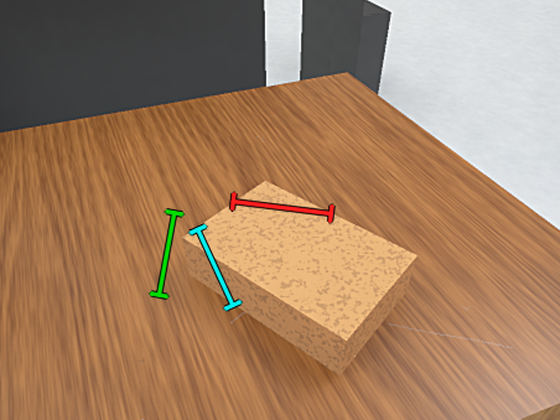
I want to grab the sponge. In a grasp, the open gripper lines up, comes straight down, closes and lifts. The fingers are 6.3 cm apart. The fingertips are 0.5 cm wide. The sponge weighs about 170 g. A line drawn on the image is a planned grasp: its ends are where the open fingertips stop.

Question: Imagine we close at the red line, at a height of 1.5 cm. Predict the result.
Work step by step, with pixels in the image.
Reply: Open fingertips: (233, 201) and (331, 213)
Way in: clear.
The fingers overlap it by 1.4 cm from their tips.
They meet a corner or a slope.
That's too steep for friction to hold.
Answer: It slips out as the fingers close.
